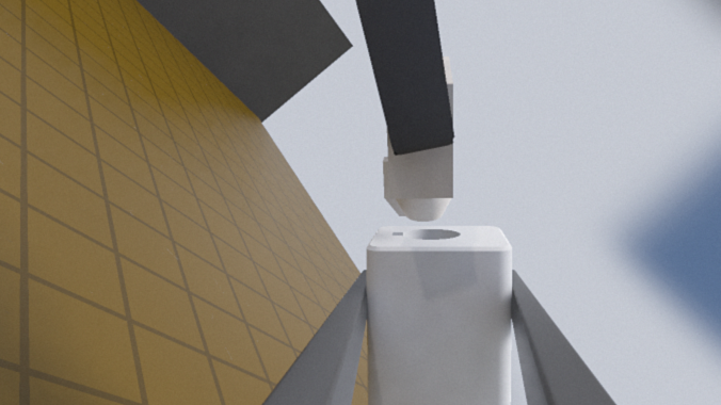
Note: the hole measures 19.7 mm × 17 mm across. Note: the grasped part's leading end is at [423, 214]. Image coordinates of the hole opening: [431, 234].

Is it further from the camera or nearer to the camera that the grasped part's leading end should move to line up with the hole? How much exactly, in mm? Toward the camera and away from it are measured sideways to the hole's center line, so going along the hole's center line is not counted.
0.4 mm nearer

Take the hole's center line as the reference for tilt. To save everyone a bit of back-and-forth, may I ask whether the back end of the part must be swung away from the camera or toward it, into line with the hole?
Away

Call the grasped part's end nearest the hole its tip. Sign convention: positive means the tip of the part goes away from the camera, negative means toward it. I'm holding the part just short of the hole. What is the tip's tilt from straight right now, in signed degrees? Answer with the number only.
16

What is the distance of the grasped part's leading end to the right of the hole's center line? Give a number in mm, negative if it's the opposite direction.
-2.1

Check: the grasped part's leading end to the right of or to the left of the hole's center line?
left

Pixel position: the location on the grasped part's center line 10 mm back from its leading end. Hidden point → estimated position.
[423, 181]

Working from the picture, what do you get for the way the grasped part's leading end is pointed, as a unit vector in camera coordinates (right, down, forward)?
[0.01, 0.94, 0.34]

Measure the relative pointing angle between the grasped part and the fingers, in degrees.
18

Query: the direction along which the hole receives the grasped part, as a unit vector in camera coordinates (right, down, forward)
[0.00, 1.00, 0.08]

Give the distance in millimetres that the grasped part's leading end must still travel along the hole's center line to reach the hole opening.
5.8 mm

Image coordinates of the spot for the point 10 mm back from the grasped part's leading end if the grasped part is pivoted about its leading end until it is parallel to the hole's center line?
[423, 179]

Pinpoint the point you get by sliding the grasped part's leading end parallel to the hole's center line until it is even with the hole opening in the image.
[423, 233]
